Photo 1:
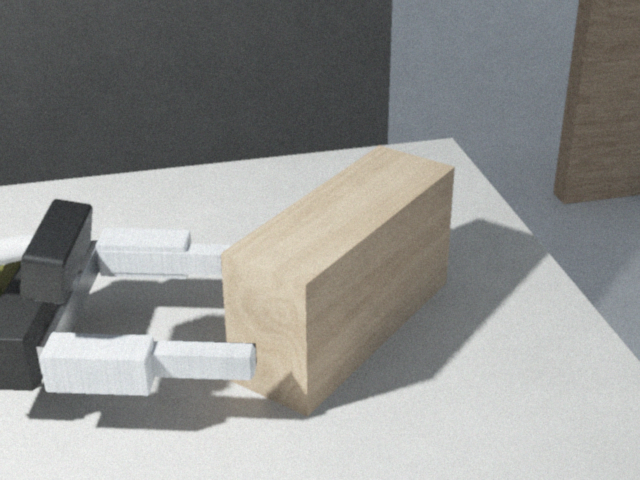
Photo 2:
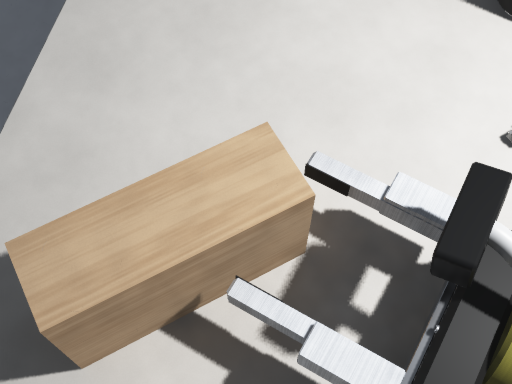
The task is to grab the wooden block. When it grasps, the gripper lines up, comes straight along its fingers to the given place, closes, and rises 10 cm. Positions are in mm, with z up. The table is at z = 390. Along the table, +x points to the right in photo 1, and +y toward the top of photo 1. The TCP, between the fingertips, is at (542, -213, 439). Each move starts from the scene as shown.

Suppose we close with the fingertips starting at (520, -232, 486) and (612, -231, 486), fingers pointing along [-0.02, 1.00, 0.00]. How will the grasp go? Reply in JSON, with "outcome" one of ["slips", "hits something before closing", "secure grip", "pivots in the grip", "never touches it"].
{"outcome": "slips"}

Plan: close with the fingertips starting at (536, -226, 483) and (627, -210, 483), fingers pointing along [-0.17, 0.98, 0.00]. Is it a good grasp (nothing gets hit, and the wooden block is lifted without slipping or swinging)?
No.
